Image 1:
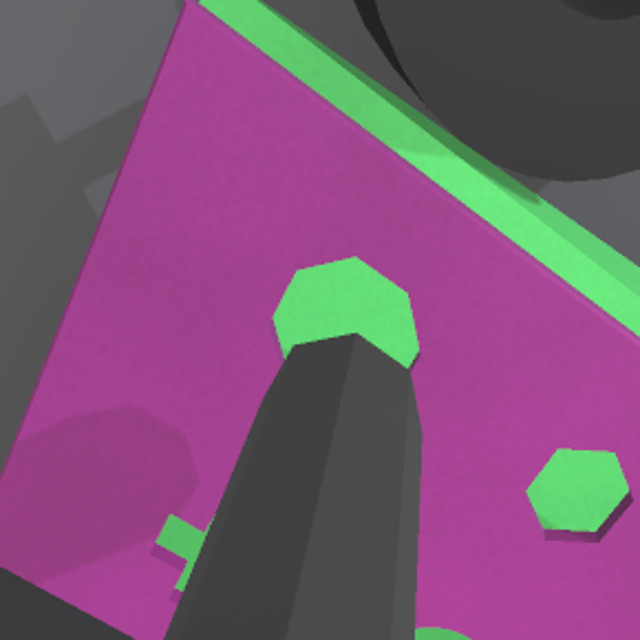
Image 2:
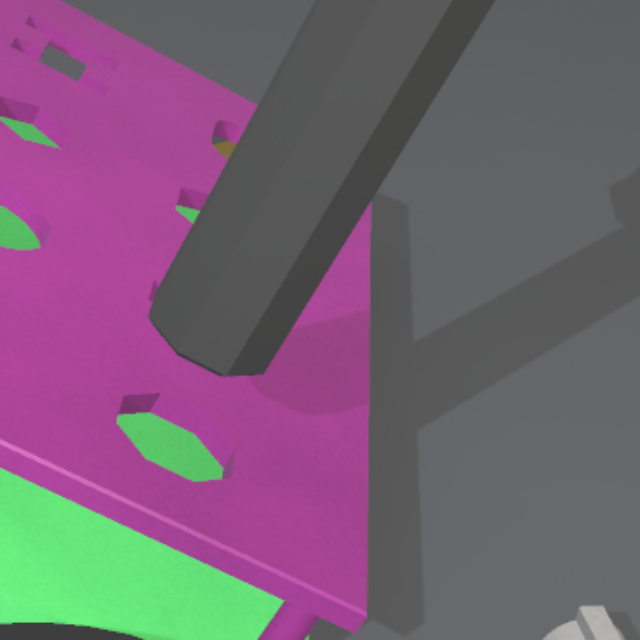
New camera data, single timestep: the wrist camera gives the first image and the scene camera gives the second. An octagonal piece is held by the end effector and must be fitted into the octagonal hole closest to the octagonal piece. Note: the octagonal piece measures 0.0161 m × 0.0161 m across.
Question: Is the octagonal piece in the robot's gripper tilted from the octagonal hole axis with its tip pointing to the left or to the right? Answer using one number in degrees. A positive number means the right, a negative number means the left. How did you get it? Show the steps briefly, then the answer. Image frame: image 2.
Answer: Tip at (205,338)
30 mm back along its center line: (323,137)
If it were straight, that would be at (324,136)
The difference has a component of 0.3 px to the left
At about 8.73 px/mm, that's 0.3 / 8.73 = 0.0 mm
Its tail end leans asin(0.0 / 30) = 0° that way
Answer: 0
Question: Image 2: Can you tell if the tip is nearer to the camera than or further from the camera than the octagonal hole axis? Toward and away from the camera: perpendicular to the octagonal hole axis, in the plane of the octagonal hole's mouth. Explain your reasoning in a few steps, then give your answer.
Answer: Image 2: tip at (205,338), octagonal hole at (177,436)
Image 1: tip at (343,413), octagonal hole at (345,340)
Let g be the gap along the axis, d the offset away from image 2's camera, and s the offset to the right in image 2
s ≈ -3.2 mm
In image 2 it looks 12.3 mm out along the axis: 0.86 g + 0.51 d = 12.3
In image 1 it looks 6.9 mm out along the axis: 0.29 g + 0.88 d - 0.38 s = 6.9
Solving: g = 13.0 mm, d = 2.2 mm
Answer: further
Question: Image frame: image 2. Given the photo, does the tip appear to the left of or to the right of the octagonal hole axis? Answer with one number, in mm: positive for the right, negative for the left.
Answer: -3.2
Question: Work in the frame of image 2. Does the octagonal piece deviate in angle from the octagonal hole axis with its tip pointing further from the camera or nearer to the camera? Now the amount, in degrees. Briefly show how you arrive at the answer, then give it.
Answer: Tip at (205,338)
30 mm back along its center line: (323,137)
If it were straight, that would be at (324,136)
The difference has a component of 1.3 px nearer to the camera
At about 2.88 px/mm, that's 1.3 / 2.88 = 0.5 mm
Its tail end leans asin(0.5 / 30) = 1° that way, so its tip points further from the camera
Answer: 1° further
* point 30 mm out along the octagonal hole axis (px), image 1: (317,436)
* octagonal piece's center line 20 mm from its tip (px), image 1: (327,487)
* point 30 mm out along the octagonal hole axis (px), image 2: (289,248)
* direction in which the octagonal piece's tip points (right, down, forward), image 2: [-0.44, 0.70, 0.56]
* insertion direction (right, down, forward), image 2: [-0.45, 0.71, 0.54]
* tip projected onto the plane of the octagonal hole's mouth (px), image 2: (160,415)
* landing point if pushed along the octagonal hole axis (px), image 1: (353,375)
